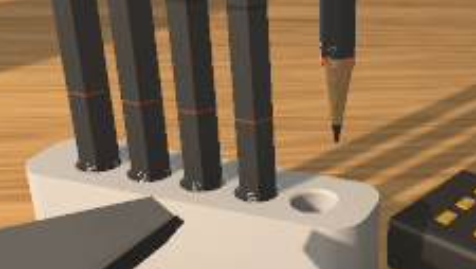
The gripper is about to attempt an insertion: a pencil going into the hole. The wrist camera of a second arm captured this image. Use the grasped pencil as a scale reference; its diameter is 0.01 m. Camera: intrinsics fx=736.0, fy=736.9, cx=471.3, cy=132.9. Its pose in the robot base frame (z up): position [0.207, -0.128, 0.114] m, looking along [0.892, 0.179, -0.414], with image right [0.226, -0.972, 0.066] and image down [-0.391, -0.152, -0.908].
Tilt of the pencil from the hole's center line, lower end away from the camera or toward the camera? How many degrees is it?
2 degrees toward

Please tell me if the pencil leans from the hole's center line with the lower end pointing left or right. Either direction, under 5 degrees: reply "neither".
neither

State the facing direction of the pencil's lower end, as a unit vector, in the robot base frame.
[-0.03, 0.00, -1.00]

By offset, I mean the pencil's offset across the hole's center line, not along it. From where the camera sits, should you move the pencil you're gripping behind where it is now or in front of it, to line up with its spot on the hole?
In front

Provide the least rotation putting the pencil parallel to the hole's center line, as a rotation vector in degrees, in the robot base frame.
[0, -2, 0]

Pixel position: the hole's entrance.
[314, 200]

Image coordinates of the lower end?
[336, 142]

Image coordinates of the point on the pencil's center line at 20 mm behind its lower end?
[337, 73]

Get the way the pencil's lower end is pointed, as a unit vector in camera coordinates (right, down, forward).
[-0.08, 0.92, 0.38]

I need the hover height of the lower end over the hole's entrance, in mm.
2.1

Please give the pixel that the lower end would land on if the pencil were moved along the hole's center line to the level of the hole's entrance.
[336, 148]

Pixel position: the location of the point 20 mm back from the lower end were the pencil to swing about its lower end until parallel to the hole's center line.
[335, 74]

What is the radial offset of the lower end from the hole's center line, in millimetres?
29.2
